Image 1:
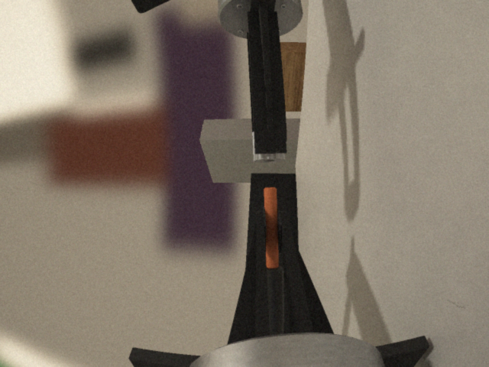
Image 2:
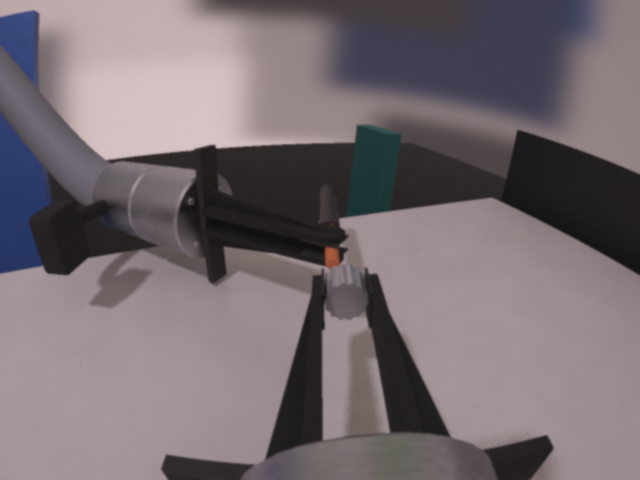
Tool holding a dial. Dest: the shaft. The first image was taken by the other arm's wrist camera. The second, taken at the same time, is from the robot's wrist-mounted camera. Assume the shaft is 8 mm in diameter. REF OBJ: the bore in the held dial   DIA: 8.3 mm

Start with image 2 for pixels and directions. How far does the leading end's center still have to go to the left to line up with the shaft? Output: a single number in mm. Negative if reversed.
5.4

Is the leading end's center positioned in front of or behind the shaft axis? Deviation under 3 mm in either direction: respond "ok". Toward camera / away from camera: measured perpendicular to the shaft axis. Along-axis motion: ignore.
ok

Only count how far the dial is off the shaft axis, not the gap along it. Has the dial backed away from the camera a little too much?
Yes
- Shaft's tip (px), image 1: (270, 187)
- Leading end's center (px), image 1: (269, 160)
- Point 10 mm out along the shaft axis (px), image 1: (269, 172)
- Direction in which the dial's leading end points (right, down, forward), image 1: [0.04, 1.00, -0.06]
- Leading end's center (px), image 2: (344, 281)
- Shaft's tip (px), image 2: (332, 264)
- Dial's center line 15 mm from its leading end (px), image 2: (346, 297)
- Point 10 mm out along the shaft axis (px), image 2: (333, 272)
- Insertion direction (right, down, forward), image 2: [0.00, -0.40, 0.92]
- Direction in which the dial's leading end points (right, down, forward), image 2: [0.00, -0.40, 0.92]
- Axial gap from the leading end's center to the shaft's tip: 18.1 mm
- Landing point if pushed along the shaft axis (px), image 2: (342, 265)
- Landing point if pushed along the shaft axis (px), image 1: (270, 188)
